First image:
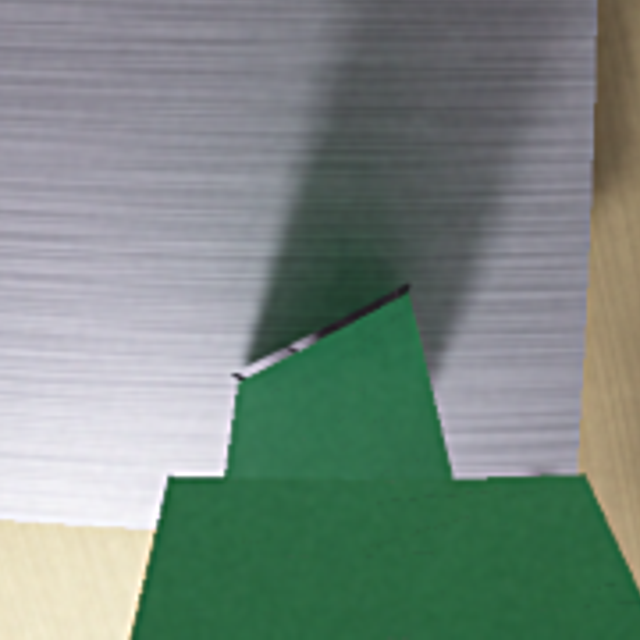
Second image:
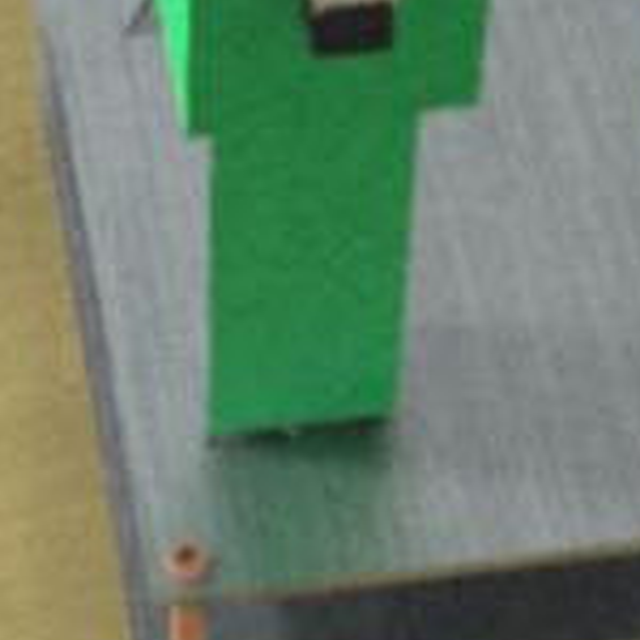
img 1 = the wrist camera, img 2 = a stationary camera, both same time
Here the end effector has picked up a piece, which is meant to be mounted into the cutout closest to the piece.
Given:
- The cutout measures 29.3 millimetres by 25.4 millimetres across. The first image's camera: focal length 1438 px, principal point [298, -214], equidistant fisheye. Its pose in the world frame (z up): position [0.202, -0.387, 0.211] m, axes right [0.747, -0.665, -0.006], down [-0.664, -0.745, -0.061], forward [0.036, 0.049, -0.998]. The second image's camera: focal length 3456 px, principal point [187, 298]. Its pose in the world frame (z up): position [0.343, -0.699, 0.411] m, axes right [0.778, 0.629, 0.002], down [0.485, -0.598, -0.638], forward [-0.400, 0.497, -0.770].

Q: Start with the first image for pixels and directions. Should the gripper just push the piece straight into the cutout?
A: Yes. It's lined up and straight, so guide it straight in.
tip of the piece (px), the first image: [350, 383]
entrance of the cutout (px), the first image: [348, 377]
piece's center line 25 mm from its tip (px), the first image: [355, 450]
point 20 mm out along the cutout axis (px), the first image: [352, 428]
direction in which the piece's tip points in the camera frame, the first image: [0.01, 0.06, 1.00]
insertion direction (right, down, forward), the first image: [0.01, 0.06, 1.00]
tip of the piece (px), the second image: [292, 381]
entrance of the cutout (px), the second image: [293, 390]
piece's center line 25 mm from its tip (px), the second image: [297, 271]
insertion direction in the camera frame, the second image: [0.00, 0.64, 0.77]
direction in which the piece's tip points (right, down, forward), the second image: [0.00, 0.64, 0.77]
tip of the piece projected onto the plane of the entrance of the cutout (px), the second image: [292, 391]
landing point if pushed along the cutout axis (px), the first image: [349, 378]
